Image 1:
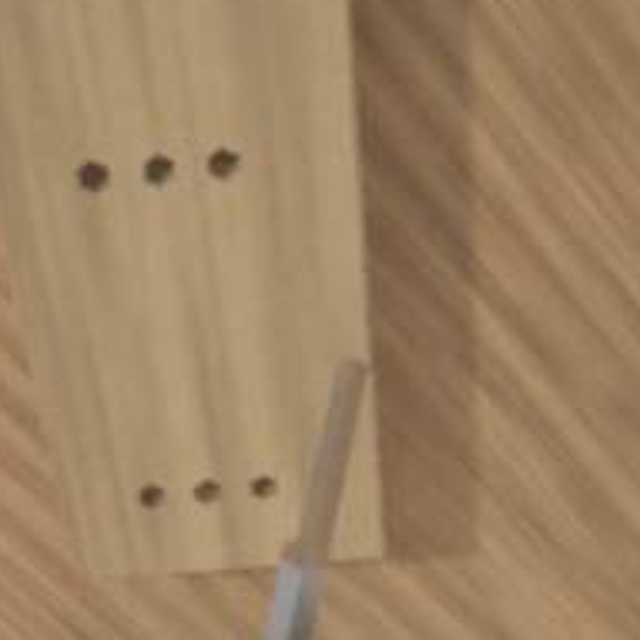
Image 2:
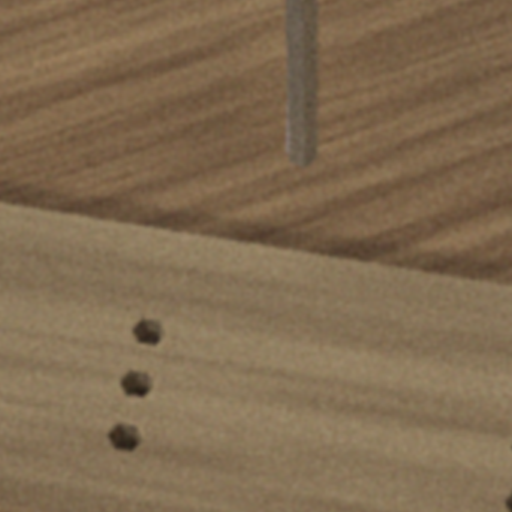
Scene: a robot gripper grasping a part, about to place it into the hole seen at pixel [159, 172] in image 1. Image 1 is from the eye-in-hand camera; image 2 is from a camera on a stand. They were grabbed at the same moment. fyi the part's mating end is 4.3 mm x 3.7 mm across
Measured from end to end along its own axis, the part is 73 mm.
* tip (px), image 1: [353, 370]
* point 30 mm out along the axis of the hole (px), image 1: [145, 285]
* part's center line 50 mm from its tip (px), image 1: [295, 623]
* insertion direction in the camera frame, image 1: [0.01, -0.62, 0.79]
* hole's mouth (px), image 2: [137, 382]
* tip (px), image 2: [302, 154]
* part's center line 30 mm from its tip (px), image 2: [301, 35]
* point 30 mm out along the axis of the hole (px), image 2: [144, 256]
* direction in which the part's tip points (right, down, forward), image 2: [0.12, 0.38, 0.92]
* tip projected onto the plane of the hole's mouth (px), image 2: [288, 264]
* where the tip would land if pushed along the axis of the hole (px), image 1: [344, 270]

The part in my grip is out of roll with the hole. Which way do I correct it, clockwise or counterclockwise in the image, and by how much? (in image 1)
Counterclockwise, by 14°.

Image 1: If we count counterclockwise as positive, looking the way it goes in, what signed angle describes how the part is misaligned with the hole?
-14°

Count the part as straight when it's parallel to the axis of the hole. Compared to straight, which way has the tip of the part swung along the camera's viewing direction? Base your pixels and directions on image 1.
Away from the camera

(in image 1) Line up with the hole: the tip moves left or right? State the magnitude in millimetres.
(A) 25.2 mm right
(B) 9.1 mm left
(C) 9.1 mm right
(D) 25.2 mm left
D

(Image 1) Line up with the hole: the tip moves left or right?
left

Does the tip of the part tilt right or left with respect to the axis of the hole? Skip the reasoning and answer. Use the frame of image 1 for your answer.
right

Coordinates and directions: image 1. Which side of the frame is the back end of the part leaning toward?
Left

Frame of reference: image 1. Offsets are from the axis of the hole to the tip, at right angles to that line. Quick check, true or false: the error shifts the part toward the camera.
False

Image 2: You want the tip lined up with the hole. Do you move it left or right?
left
